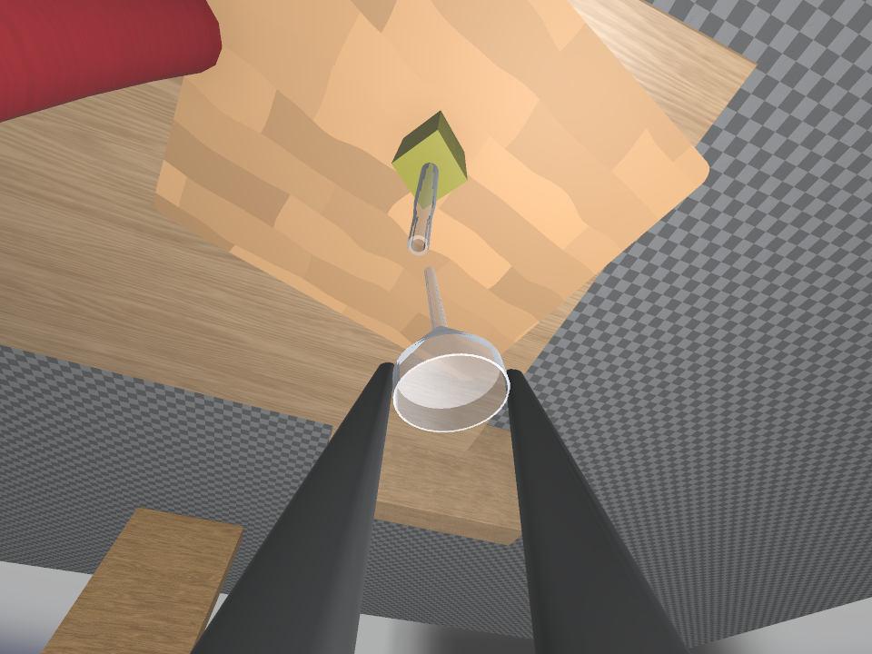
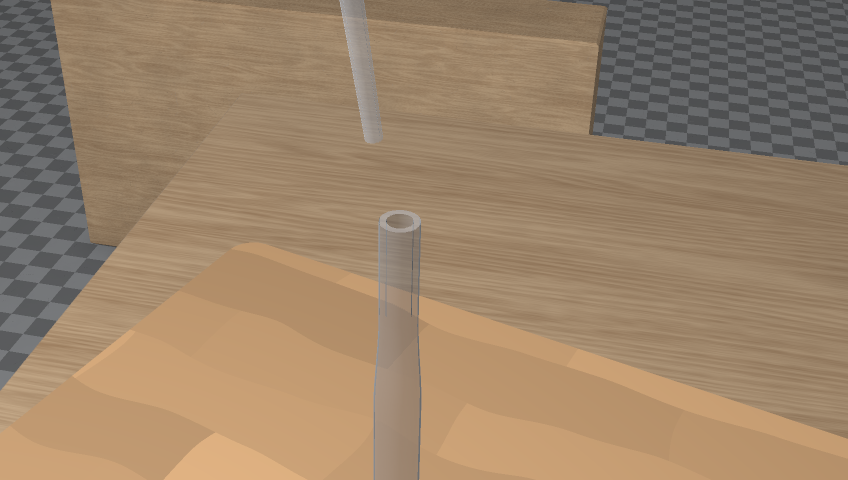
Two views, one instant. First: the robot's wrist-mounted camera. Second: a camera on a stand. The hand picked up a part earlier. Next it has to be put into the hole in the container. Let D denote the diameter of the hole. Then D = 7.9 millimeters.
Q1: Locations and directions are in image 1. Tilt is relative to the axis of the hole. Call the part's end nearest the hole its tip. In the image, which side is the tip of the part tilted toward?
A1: Left
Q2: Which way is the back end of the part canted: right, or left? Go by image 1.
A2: It's canted right.
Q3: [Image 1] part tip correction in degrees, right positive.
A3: 8.0
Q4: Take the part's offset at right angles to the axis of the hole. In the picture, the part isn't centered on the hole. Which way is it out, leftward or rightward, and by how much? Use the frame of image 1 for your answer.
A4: Rightward, 7.4 mm
